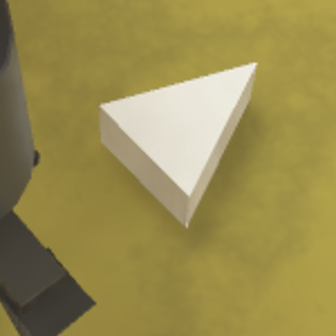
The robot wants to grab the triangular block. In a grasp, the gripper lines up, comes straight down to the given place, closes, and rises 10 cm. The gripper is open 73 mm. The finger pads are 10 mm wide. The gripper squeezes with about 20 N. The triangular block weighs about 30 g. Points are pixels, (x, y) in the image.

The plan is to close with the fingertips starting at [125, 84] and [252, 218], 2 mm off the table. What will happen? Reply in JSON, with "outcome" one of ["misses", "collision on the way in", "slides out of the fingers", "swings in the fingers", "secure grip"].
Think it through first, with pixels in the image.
Way in: clear.
The fingers overlap it by 23 mm from their tips.
Width at the pads: 32 mm
Once gripped, the pads press on it about 25° from head-on.
Weight: about 30 g
Center of mass: [180, 138], 3 mm horizontally from the middle of where it's gripped
The pads can hold that.
Answer: {"outcome": "secure grip"}
